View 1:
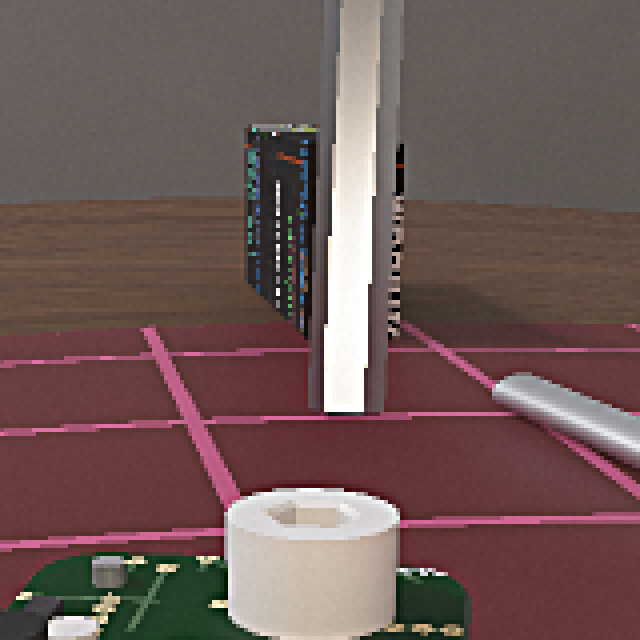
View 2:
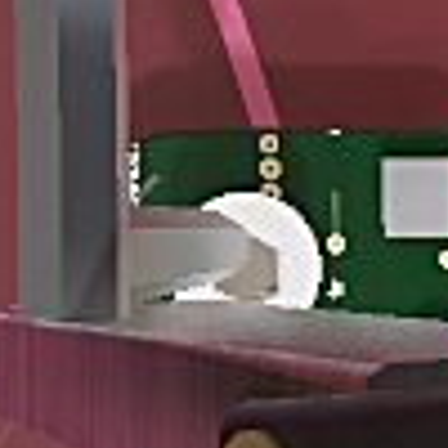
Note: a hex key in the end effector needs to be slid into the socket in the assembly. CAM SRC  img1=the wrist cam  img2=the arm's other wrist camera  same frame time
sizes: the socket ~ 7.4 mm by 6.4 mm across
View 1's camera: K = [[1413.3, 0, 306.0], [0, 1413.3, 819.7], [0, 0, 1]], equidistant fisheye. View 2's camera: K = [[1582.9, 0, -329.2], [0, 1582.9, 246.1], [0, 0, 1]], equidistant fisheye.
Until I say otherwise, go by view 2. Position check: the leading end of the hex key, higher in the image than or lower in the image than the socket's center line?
higher

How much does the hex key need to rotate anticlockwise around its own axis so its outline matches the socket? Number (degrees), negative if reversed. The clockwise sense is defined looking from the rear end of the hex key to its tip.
0

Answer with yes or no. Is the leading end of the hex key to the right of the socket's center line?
no

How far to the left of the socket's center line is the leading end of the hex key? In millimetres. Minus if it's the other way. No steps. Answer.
3

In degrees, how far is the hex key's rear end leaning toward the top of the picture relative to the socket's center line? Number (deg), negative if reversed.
0

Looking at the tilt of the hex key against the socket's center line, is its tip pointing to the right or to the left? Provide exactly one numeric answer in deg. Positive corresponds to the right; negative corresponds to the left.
9

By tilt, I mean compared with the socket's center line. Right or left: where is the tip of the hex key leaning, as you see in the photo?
right
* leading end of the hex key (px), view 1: (345, 414)
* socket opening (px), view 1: (313, 513)
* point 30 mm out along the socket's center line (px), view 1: (318, 159)
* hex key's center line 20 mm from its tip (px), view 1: (356, 181)
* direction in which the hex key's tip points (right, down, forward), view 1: [-0.04, 0.94, 0.35]
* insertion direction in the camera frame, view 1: [-0.01, 0.87, 0.50]
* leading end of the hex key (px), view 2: (217, 246)
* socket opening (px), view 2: (245, 269)
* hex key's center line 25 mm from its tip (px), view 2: (172, 250)
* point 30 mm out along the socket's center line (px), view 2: (262, 282)
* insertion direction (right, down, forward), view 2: [0.31, -0.02, 0.95]
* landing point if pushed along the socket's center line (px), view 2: (215, 245)
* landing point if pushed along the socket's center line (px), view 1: (343, 504)

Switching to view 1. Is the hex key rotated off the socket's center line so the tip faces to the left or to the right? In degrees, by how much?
left, 1°
